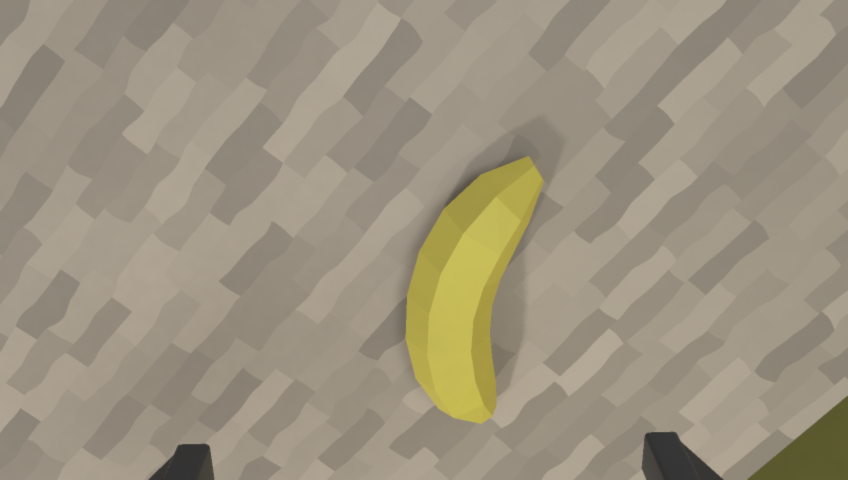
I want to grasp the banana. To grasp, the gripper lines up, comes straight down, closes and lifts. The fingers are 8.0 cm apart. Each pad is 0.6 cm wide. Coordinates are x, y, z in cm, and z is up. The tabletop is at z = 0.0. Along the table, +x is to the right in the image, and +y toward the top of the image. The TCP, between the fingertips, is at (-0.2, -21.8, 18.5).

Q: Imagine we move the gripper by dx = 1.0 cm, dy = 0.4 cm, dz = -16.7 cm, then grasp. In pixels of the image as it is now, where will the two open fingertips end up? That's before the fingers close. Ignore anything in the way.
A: (340, 174) and (555, 169)

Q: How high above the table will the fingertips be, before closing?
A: 1.8 cm

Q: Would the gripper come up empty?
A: Yes

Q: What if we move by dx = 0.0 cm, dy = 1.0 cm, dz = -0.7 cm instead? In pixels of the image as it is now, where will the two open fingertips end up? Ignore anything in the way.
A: (216, 395) and (637, 384)
